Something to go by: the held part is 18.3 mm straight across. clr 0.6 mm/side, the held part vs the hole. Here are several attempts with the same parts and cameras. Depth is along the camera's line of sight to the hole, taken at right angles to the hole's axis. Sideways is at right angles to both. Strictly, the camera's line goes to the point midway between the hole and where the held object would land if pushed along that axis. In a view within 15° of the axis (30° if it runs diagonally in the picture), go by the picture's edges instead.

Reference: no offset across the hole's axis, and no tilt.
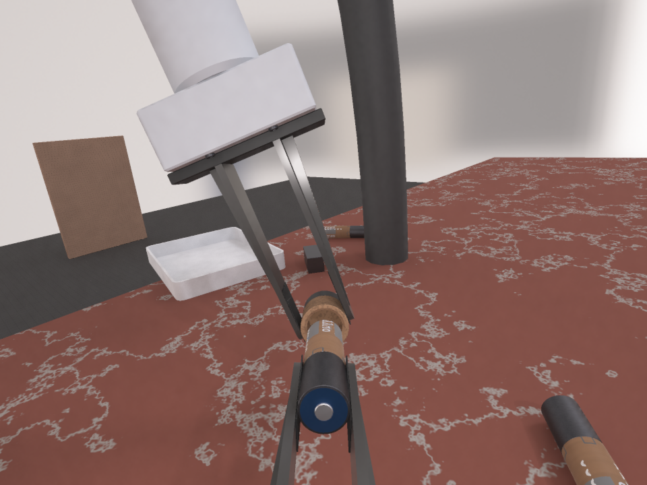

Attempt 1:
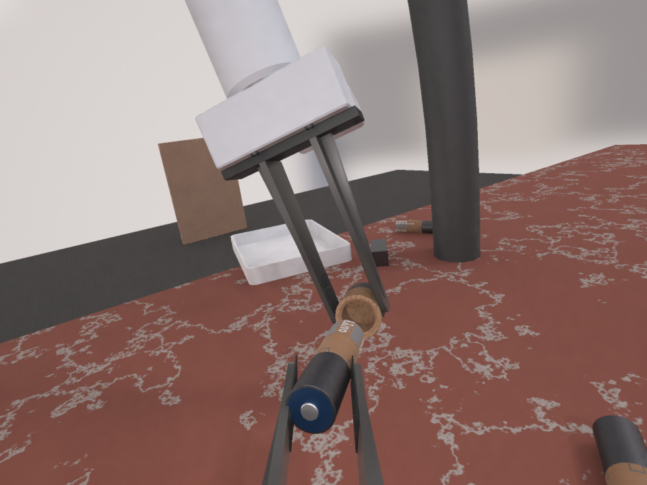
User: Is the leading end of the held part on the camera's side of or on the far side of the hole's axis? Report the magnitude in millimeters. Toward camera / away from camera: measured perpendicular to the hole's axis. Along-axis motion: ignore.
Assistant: 2.6 mm to the far side
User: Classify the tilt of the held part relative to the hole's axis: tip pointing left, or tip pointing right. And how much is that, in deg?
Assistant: 0°

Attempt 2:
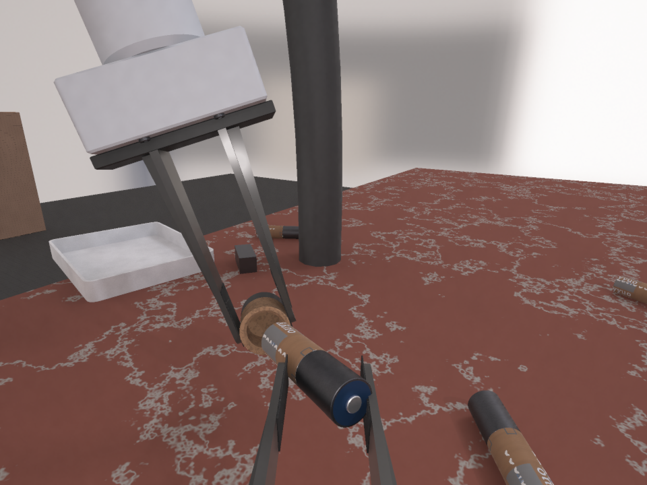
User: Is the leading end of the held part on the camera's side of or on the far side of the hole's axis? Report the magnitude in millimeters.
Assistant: 2.2 mm to the far side
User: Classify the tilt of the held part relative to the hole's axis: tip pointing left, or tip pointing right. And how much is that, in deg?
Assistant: 20° left

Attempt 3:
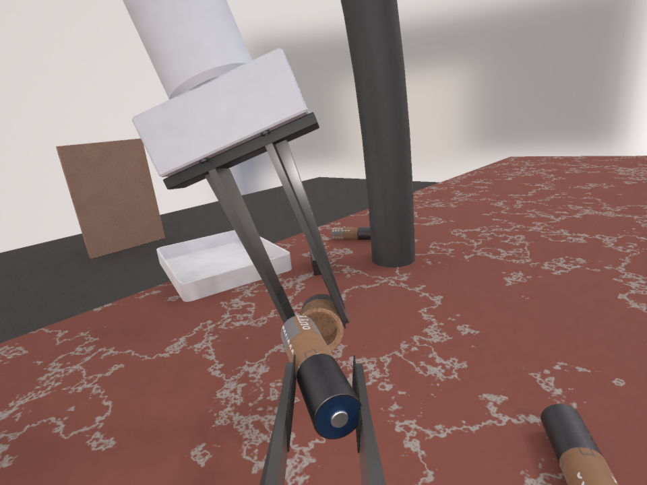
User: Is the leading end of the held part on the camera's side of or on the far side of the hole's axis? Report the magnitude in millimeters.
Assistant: 3.1 mm to the camera's side
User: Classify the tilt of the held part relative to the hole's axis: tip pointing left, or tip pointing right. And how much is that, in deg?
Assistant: 20° left

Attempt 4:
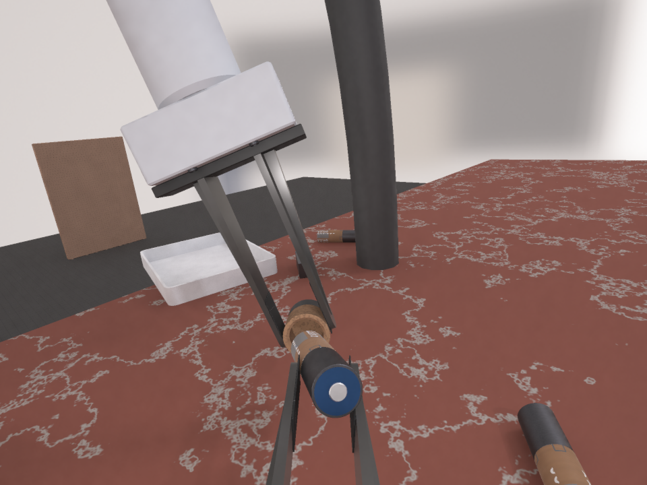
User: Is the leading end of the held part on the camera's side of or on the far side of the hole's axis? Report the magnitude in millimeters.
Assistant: 1.0 mm to the camera's side
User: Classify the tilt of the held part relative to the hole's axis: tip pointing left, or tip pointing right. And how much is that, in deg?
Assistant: 10° left

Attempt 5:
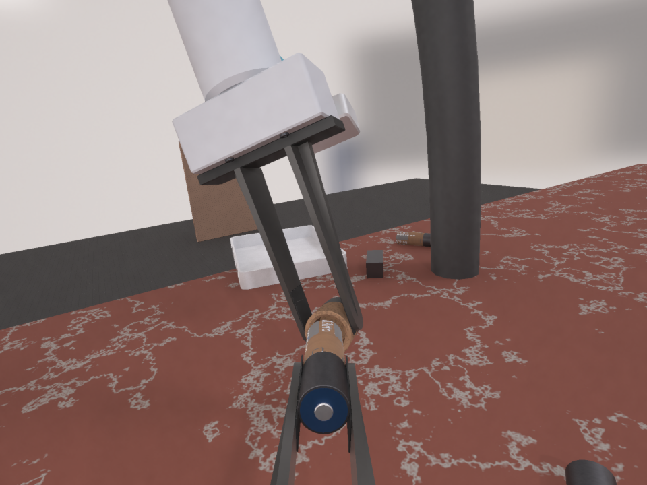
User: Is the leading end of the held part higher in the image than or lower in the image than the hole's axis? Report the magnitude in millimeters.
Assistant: 3.3 mm higher
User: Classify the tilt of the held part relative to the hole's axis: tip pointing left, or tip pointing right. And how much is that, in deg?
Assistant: 17° left

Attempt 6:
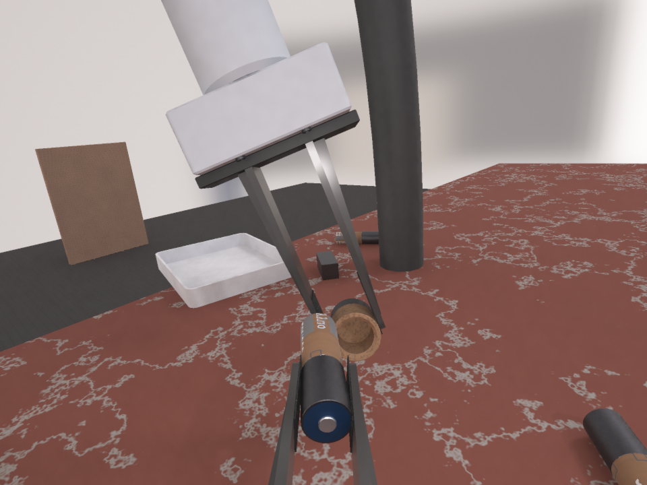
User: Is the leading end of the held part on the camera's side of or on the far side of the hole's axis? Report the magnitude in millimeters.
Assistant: 8.1 mm to the camera's side
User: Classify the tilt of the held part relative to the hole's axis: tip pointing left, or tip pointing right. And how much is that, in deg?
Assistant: 3° left

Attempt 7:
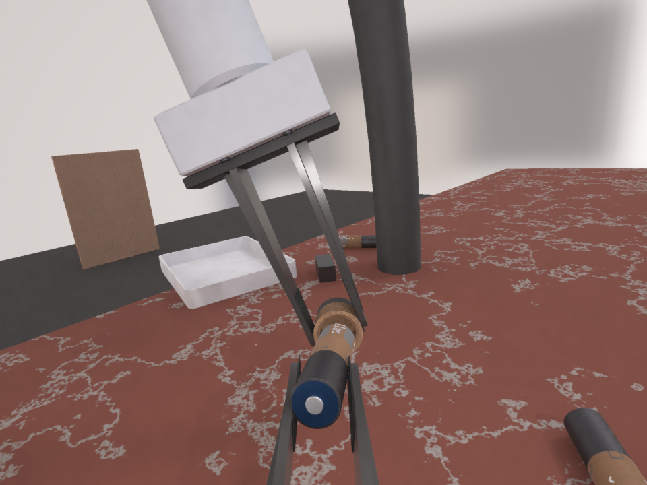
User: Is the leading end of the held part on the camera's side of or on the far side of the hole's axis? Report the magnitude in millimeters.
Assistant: 0.0 mm
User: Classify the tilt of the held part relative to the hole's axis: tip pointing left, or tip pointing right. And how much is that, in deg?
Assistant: 7° right
